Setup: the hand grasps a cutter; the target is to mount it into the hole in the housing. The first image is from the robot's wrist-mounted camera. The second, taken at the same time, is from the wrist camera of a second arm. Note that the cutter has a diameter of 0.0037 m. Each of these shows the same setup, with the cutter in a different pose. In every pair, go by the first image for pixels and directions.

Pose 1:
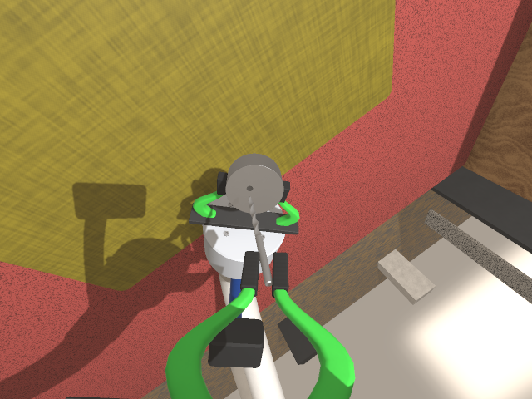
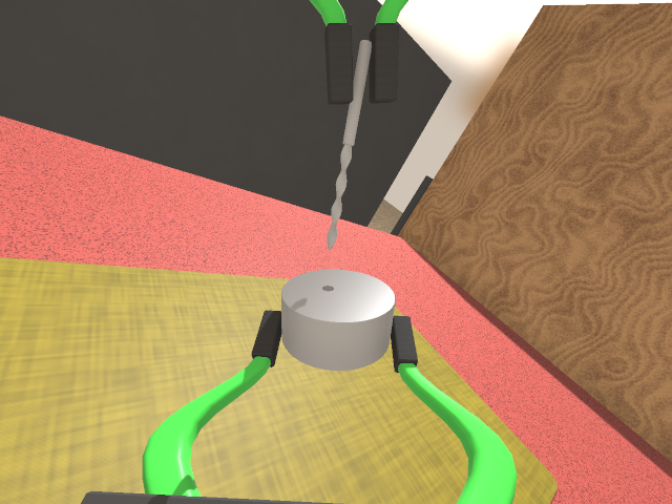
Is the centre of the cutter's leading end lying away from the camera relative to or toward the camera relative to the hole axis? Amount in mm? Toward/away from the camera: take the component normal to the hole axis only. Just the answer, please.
toward, 2.1 mm

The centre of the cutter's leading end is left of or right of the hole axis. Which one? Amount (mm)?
right, 0.1 mm

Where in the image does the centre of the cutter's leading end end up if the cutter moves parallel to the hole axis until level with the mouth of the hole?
(249, 186)

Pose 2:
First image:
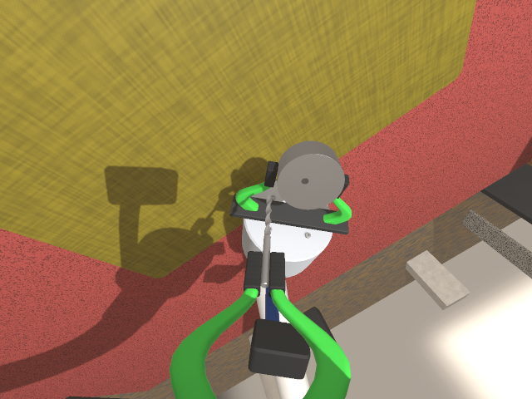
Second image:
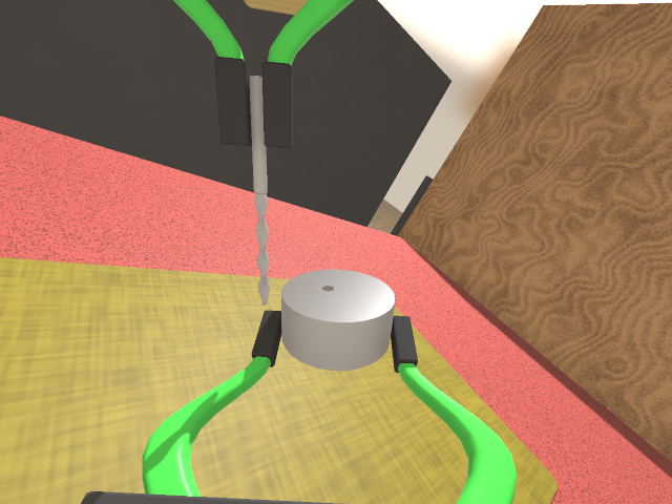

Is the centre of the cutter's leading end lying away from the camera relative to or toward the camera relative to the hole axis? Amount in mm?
away, 9.8 mm

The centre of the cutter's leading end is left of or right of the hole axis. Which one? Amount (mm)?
left, 23.0 mm

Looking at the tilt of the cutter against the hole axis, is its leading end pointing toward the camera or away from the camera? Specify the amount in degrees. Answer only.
0.0°

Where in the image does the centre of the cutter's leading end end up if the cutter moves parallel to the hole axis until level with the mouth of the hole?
(269, 195)

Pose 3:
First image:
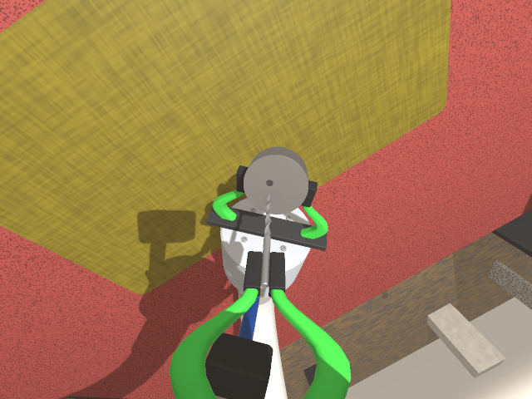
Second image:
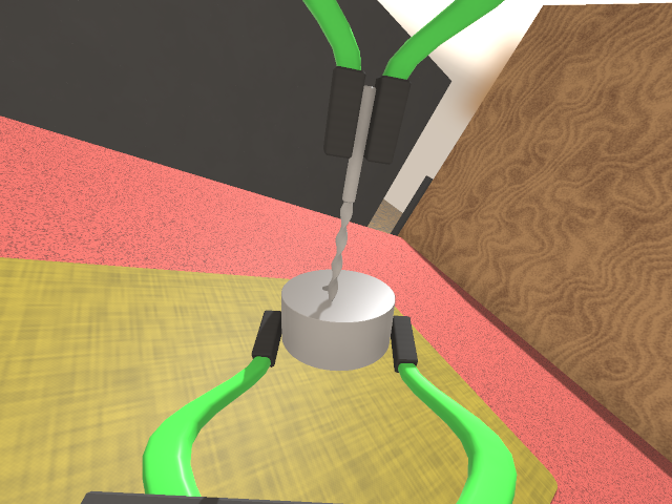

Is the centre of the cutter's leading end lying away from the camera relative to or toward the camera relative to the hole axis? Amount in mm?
away, 8.9 mm

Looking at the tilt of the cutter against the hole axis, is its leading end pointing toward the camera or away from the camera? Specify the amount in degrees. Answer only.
toward, 8.5°

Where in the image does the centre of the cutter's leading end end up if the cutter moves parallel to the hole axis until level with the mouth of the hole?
(269, 195)

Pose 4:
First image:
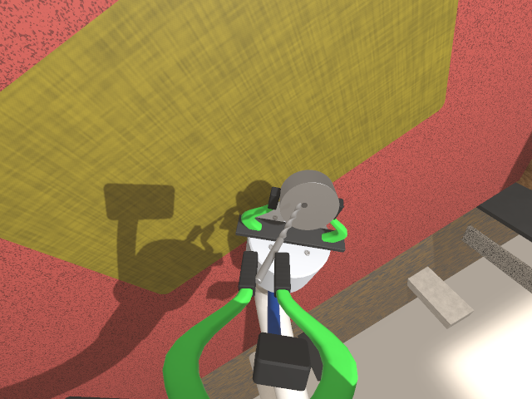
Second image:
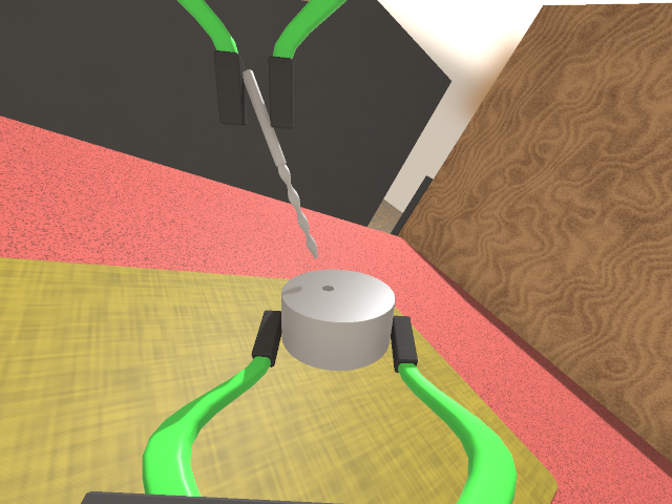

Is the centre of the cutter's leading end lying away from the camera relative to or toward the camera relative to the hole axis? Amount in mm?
toward, 8.0 mm

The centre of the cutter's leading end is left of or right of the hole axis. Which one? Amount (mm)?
left, 3.0 mm

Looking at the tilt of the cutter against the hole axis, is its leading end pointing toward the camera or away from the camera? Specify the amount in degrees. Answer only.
away, 5.8°

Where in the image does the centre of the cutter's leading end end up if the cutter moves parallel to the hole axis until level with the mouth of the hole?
(298, 196)
